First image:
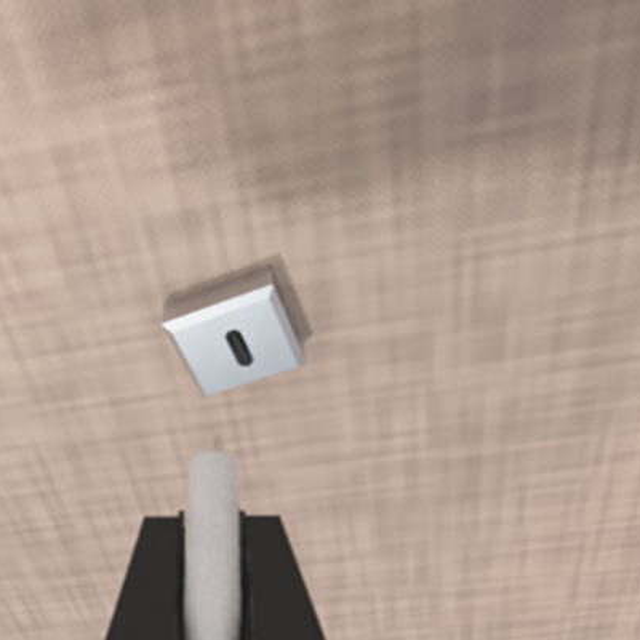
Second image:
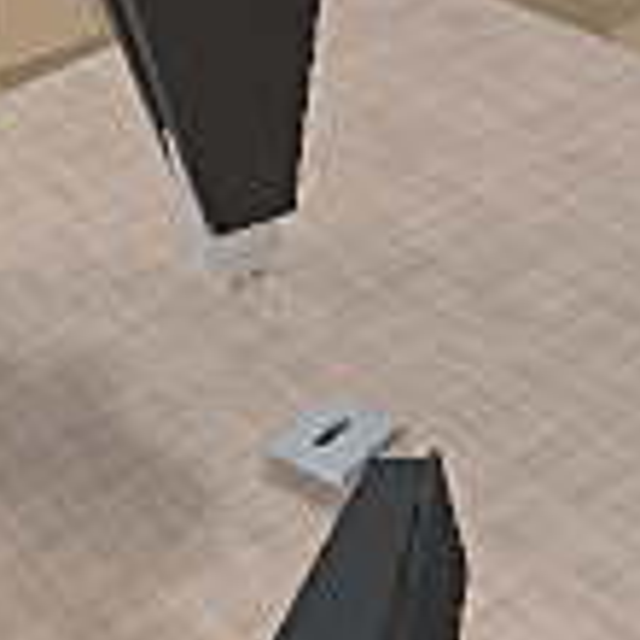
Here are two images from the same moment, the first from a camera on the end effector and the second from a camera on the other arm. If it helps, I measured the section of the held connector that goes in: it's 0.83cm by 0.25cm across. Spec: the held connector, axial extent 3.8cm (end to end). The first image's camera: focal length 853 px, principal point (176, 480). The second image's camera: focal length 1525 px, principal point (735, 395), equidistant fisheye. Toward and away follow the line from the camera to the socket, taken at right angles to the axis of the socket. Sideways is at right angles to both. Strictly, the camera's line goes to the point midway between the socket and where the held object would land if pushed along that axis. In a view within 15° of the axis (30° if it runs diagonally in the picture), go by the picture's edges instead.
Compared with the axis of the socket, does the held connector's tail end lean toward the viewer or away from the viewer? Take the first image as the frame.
toward
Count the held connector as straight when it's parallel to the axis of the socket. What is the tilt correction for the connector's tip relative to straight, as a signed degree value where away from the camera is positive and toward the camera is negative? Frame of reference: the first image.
-2°
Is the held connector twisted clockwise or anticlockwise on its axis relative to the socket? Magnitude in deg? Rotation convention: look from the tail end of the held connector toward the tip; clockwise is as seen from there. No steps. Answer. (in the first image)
clockwise, 23 deg
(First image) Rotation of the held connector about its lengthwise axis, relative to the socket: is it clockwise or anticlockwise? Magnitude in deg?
clockwise, 23 deg
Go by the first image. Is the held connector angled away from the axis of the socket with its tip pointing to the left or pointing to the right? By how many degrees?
right, 1 deg
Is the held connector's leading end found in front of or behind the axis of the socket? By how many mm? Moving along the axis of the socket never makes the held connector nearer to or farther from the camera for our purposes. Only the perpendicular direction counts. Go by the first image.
in front, 12 mm
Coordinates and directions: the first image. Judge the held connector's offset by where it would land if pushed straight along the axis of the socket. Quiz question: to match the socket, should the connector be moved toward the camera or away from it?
Away from it
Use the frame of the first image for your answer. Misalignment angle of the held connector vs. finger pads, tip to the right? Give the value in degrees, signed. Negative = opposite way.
+1
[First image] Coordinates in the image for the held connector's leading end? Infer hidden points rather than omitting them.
(213, 454)
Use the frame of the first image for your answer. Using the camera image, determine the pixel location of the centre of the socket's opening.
(239, 348)
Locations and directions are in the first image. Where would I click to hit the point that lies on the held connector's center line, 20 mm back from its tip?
(212, 561)
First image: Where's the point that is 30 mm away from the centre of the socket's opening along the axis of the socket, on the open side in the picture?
(244, 461)
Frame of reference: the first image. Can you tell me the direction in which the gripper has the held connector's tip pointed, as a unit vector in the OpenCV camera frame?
[0.04, -0.70, 0.72]
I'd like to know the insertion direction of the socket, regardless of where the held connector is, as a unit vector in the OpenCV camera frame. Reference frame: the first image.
[0.03, -0.72, 0.70]
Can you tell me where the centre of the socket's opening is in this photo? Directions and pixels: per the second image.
(331, 433)
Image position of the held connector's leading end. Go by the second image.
(248, 290)
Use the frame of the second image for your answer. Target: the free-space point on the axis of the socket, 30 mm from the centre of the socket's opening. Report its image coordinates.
(306, 304)
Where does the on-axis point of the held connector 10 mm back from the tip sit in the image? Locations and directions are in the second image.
(236, 242)
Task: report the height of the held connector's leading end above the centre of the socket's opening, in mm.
40 mm
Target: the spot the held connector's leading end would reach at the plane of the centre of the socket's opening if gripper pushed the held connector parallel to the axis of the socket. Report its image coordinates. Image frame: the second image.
(288, 470)
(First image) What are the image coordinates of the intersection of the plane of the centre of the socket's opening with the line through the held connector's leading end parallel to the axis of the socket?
(212, 295)
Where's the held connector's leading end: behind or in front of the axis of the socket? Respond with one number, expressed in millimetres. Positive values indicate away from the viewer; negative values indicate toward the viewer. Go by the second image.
-8
